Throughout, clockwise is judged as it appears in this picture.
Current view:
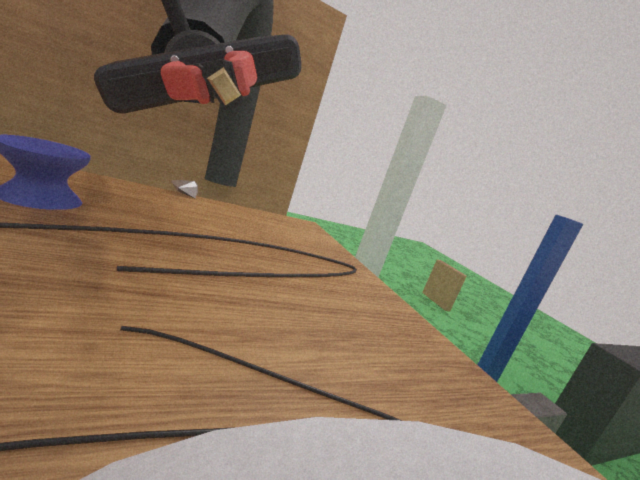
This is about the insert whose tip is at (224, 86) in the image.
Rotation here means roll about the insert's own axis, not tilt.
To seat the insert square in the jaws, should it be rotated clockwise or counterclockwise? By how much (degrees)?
20 degrees clockwise
